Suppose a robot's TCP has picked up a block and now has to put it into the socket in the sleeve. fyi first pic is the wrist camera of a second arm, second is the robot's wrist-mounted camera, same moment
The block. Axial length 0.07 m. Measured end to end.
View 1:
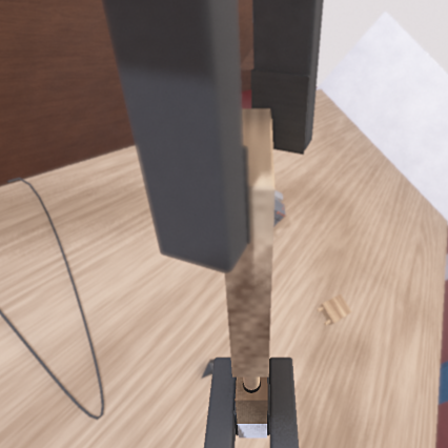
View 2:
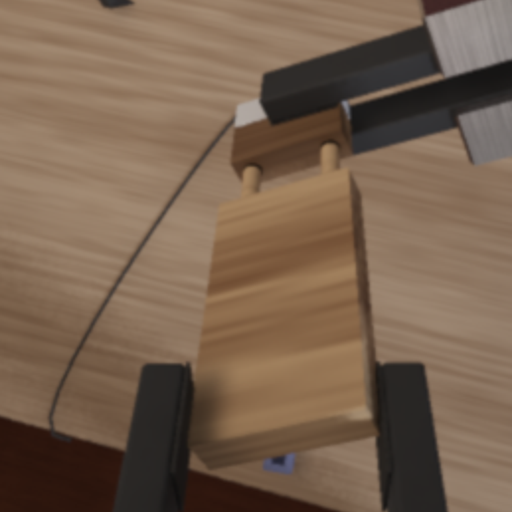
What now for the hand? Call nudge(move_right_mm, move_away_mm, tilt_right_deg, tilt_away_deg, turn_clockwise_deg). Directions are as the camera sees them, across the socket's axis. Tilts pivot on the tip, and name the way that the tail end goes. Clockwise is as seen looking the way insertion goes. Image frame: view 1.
nudge(0.0, -0.2, 0, 0, 0)
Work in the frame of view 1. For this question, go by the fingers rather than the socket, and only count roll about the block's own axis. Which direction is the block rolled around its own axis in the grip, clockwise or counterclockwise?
Counterclockwise
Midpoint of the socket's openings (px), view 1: (252, 350)
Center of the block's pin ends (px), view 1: (252, 349)
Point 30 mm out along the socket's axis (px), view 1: (250, 283)
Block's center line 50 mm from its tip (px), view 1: (250, 220)
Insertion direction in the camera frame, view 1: [0.00, 0.80, 0.60]
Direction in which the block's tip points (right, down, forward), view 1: [-0.01, 0.80, 0.59]
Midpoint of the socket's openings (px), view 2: (291, 159)
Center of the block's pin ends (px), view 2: (290, 160)
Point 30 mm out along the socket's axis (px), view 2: (289, 254)
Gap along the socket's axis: 0 mm
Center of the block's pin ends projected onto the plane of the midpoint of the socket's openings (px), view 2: (290, 159)
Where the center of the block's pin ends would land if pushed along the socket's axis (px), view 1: (252, 349)
